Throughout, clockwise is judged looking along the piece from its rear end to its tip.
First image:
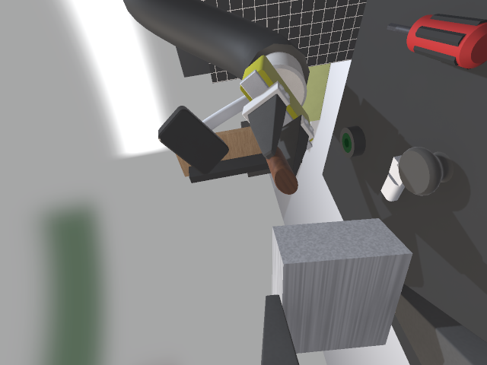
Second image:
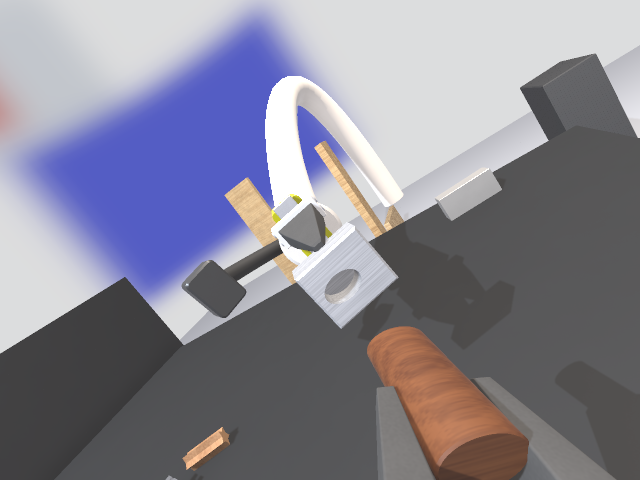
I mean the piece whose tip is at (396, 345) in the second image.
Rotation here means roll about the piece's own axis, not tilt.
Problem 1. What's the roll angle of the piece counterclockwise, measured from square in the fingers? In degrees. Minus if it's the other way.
6
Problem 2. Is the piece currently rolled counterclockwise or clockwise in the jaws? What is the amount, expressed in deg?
counterclockwise, 6°
